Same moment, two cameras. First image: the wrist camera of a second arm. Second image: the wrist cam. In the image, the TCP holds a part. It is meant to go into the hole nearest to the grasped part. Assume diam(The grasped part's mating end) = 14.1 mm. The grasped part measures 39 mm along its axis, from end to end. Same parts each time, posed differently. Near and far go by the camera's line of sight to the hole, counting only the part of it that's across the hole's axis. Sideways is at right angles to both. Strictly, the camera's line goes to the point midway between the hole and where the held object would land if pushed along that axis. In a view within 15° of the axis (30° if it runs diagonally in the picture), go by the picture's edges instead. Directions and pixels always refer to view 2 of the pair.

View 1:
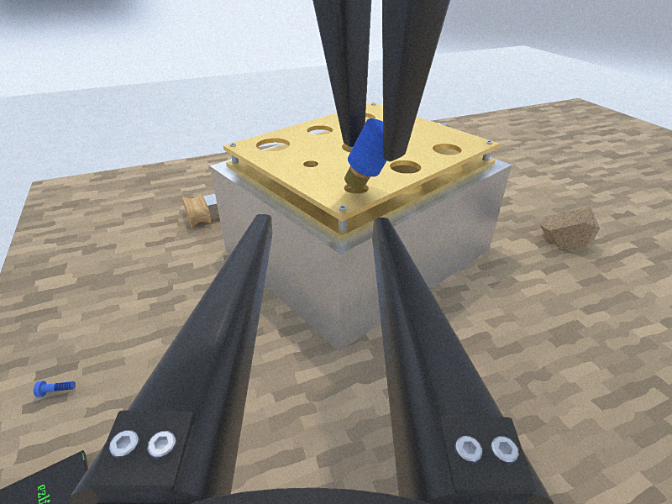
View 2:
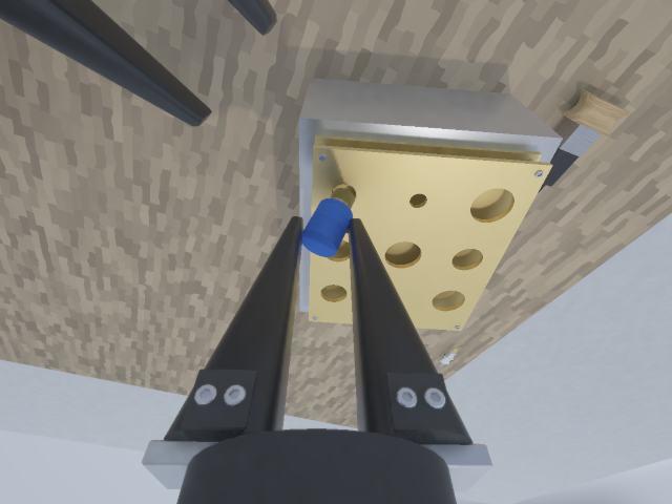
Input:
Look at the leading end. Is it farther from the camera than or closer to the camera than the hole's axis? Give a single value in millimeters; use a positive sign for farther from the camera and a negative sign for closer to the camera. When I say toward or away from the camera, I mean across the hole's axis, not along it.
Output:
-2

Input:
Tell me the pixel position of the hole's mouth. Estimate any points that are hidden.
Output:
(343, 195)

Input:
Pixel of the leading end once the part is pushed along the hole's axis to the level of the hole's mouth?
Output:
(344, 192)

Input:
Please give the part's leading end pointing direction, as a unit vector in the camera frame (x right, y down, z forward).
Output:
[0.38, -0.75, 0.54]

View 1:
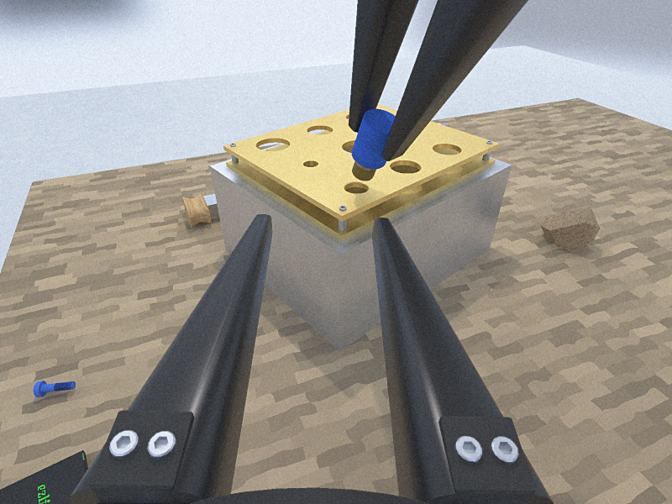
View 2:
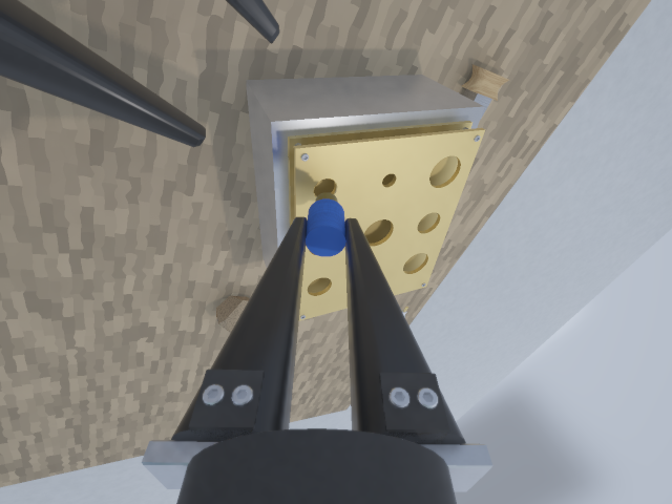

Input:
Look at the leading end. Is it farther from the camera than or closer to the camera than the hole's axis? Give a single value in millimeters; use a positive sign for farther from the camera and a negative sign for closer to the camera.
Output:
0

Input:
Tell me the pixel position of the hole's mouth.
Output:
(325, 189)

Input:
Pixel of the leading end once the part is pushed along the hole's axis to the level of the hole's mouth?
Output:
(321, 193)

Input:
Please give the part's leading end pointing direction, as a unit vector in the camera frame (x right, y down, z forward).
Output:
[0.00, -0.66, 0.76]

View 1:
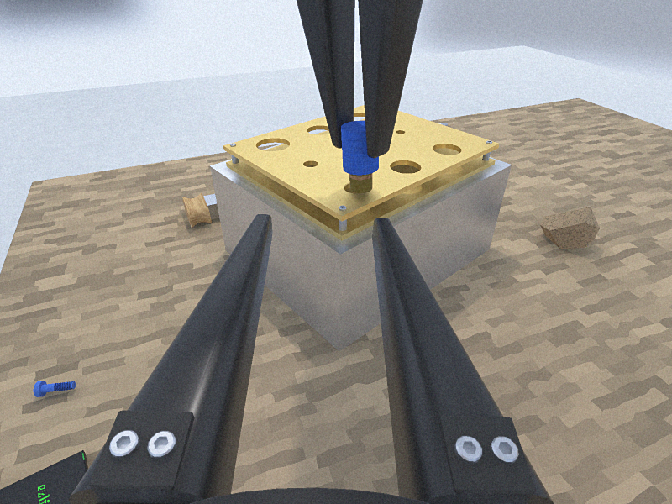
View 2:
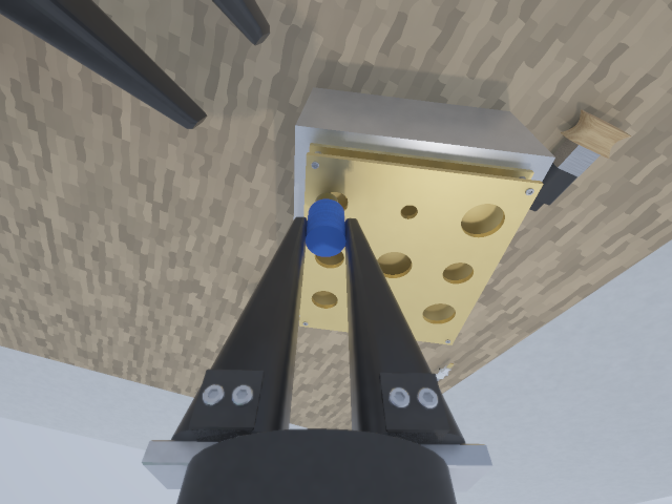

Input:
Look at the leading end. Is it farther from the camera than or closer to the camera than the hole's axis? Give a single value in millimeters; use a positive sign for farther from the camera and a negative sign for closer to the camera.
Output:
-1

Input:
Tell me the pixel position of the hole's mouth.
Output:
(335, 203)

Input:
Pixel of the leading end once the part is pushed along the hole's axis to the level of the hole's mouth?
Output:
(326, 200)

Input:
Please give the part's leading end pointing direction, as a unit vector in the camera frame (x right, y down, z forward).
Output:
[0.00, -0.65, 0.76]

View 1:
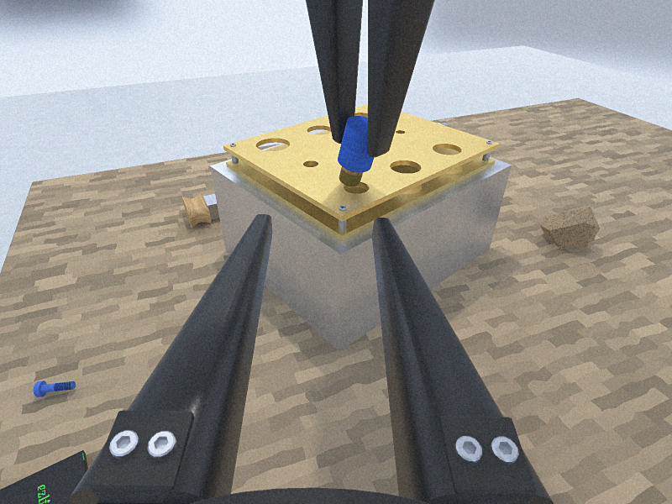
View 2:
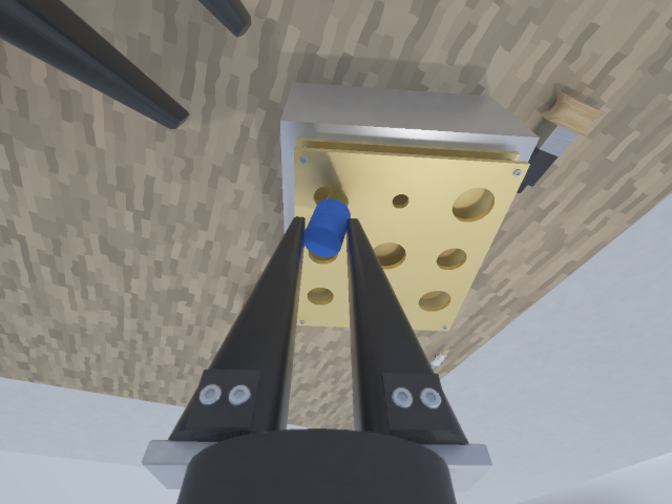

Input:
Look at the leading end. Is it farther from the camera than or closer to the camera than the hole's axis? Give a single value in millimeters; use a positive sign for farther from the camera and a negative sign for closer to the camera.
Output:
1

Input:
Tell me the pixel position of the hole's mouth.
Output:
(326, 197)

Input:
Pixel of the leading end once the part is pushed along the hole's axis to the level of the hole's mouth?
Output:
(337, 198)

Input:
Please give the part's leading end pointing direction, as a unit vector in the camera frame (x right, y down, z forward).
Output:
[0.23, -0.68, 0.70]
